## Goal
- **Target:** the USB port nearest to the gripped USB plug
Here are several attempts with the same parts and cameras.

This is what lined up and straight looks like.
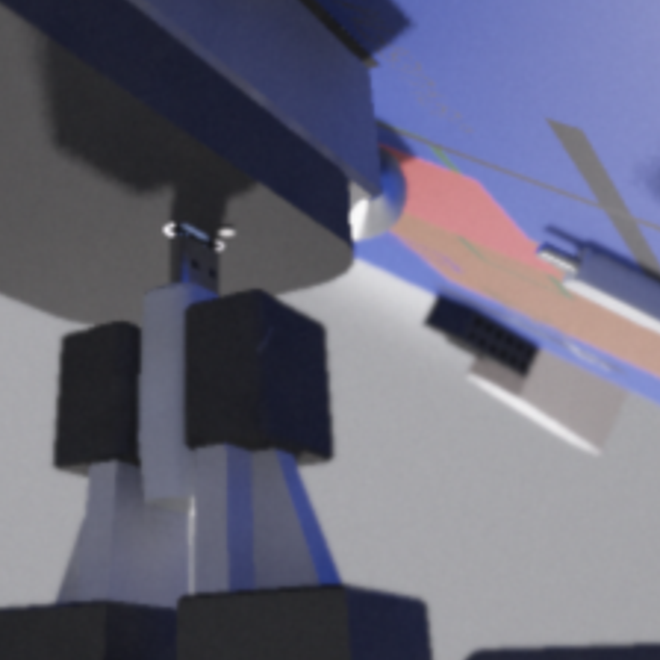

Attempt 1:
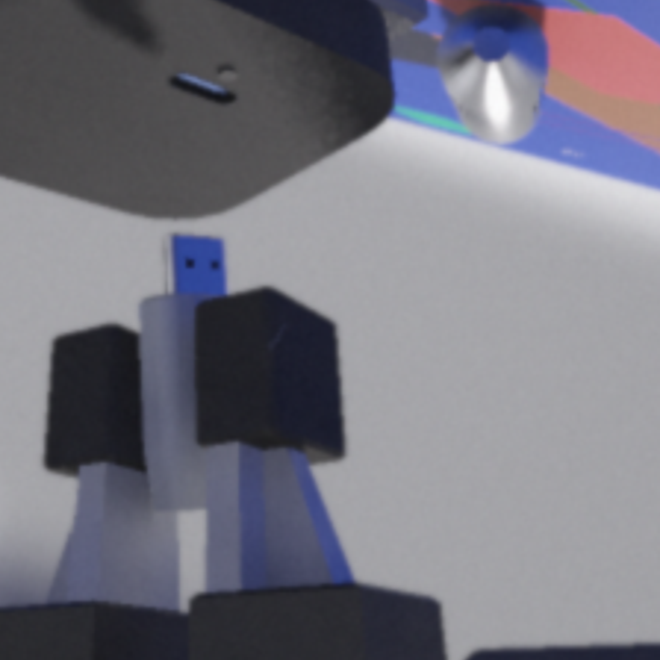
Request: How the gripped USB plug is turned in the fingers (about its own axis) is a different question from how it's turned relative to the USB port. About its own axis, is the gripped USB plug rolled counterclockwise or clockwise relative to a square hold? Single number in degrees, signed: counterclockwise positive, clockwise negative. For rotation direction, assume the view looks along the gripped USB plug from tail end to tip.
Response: 19

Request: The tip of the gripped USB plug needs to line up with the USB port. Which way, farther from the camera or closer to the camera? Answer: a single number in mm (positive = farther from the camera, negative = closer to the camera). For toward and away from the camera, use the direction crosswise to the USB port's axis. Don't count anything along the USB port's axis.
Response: -12.7

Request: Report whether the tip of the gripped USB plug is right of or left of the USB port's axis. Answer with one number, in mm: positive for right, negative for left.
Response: -1.4

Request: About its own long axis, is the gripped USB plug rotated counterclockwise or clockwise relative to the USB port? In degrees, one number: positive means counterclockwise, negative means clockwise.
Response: 0
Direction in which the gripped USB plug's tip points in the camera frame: [-0.05, -0.95, 0.32]

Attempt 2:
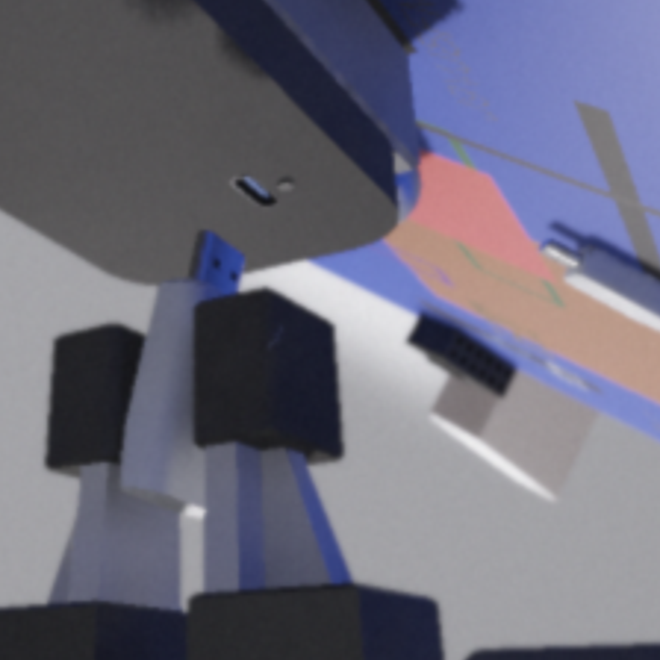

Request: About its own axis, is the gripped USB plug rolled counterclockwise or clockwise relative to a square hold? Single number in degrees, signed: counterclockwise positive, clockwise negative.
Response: 0

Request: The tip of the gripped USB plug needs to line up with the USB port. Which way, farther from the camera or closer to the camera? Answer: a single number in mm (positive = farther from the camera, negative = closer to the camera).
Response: 7.3

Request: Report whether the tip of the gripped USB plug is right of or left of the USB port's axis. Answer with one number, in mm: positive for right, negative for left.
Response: -4.2

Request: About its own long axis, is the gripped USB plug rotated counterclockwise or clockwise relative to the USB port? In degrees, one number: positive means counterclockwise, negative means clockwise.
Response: 3
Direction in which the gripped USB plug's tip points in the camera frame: [0.20, -0.85, 0.49]

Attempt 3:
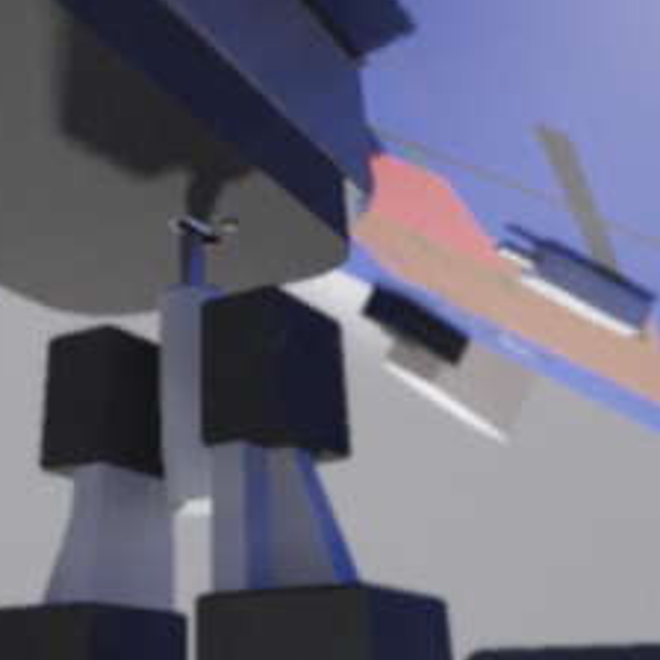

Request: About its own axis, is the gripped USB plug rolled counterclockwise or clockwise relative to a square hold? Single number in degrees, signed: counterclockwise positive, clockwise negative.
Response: -31

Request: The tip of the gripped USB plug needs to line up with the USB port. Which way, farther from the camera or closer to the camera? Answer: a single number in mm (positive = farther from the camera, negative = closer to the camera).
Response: 1.6

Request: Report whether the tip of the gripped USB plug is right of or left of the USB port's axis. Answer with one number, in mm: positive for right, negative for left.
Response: -0.8

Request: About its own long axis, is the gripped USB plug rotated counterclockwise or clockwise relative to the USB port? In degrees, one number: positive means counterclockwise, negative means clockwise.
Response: -26
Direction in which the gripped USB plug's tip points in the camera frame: [-0.04, -0.88, 0.47]

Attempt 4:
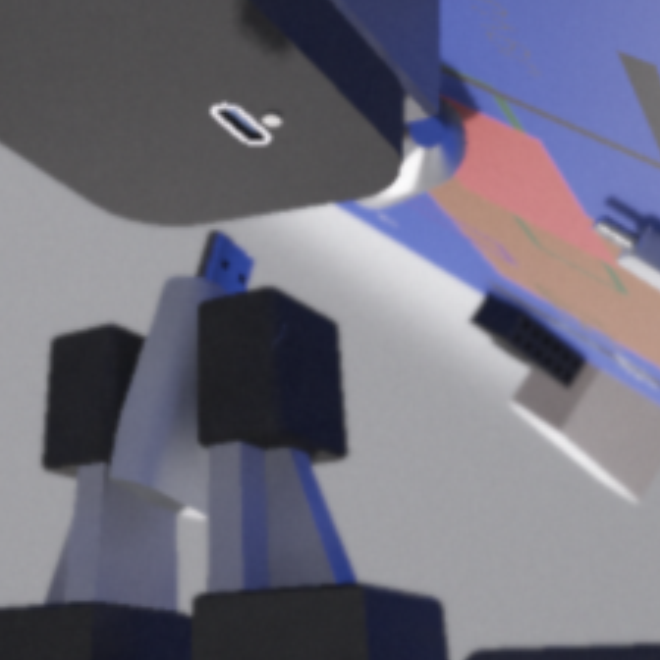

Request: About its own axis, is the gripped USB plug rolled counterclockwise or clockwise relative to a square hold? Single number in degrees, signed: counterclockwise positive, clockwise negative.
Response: -1

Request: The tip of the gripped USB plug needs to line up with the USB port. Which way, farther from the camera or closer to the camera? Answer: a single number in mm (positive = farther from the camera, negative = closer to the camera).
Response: -7.2

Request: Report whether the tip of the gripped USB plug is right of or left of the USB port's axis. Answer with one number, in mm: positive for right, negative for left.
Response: 0.7

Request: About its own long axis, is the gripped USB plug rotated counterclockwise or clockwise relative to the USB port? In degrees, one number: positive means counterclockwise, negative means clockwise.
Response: 0
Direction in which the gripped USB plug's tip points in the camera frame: [0.28, -0.83, 0.49]

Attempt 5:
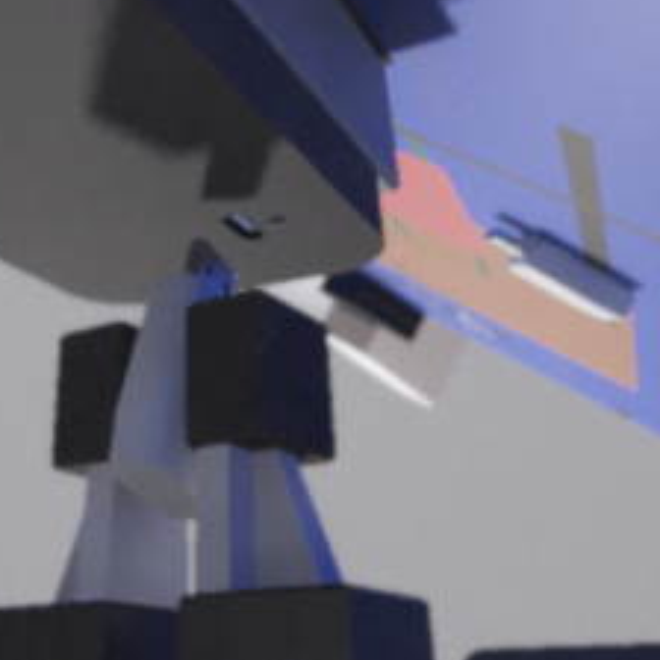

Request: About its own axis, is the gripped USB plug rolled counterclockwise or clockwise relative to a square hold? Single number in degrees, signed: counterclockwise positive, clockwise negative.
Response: 0

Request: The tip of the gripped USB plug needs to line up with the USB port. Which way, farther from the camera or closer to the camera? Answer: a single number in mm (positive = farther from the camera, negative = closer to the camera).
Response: 1.3

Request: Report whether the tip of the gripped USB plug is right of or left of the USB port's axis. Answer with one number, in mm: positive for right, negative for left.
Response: -3.6

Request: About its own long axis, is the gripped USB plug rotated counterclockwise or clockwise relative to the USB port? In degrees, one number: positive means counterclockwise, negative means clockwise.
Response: 8
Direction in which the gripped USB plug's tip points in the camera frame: [0.20, -0.69, 0.69]
